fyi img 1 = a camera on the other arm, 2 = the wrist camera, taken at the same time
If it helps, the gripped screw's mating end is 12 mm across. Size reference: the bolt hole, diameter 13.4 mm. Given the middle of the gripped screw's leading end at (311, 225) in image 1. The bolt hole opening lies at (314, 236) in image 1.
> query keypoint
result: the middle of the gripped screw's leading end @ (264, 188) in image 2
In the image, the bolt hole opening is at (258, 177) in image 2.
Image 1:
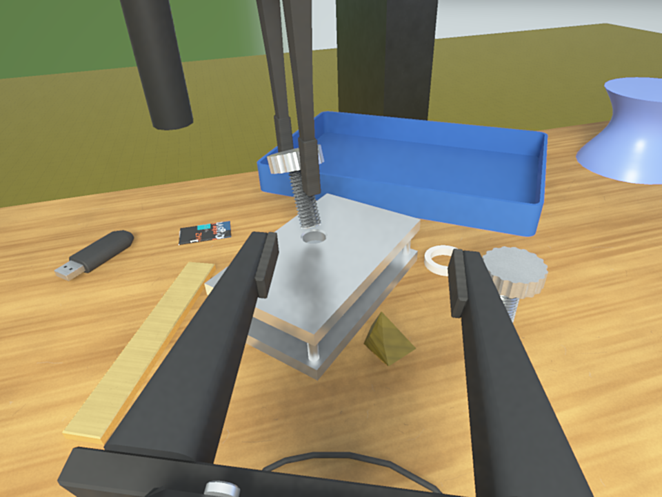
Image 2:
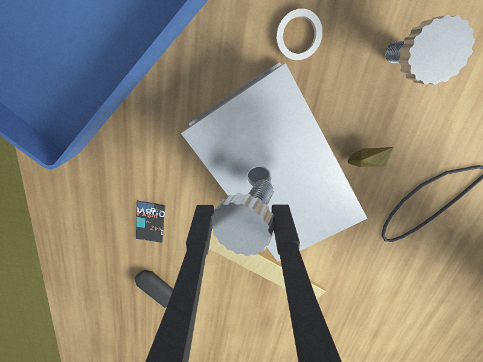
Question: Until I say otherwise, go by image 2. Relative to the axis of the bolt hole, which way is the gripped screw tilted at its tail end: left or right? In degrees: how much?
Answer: 20° left
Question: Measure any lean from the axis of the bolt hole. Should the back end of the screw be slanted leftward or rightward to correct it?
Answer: It should be slanted rightward.
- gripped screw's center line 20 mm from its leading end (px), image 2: (253, 206)
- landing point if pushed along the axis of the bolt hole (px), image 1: (312, 239)
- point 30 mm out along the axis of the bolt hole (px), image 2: (262, 202)
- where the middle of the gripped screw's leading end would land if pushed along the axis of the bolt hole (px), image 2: (263, 181)
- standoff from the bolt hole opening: 9.2 mm
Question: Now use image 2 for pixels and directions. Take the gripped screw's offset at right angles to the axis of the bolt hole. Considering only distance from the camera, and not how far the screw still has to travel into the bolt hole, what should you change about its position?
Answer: Move it closer to the camera
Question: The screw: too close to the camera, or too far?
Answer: Too far
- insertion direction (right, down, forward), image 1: [0.04, 0.82, 0.57]
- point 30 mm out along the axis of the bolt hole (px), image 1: (310, 188)
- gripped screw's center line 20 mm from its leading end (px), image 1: (303, 190)
